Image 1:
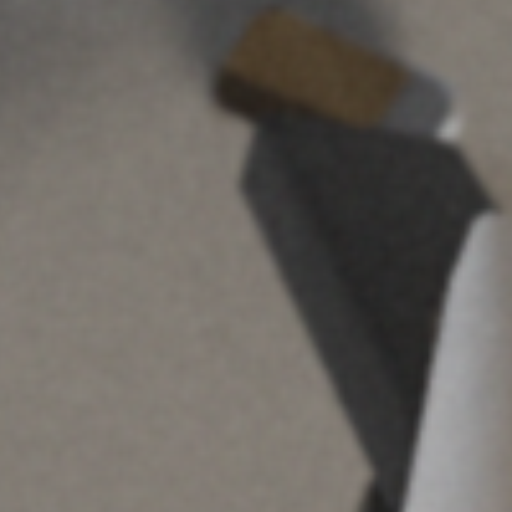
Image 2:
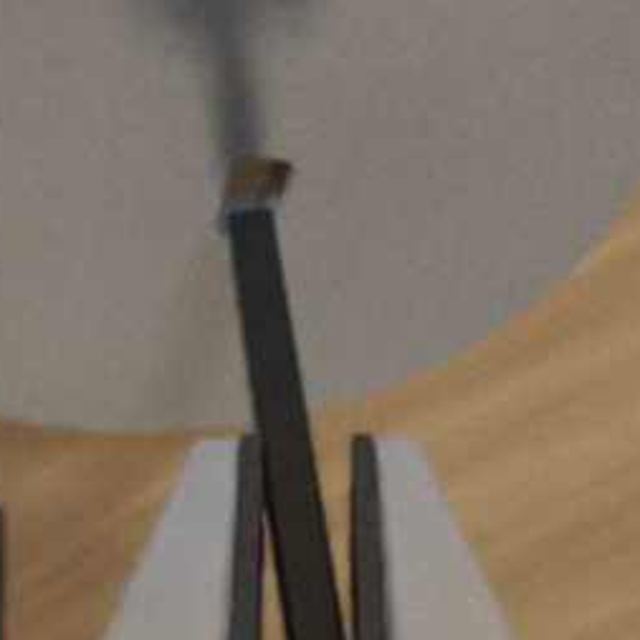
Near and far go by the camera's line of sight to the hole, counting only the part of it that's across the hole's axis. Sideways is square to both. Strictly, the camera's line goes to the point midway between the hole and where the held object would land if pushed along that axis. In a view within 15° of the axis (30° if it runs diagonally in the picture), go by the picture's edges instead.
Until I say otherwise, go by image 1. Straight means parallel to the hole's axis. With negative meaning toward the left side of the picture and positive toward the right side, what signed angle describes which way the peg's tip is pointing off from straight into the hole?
-2°
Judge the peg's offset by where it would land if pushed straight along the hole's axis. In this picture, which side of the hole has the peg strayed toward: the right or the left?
It has strayed toward the left.
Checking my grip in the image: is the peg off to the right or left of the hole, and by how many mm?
Left, 0.6 mm
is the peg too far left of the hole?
yes
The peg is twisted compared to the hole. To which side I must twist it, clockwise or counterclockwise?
Clockwise
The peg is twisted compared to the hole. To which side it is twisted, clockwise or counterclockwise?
Counterclockwise
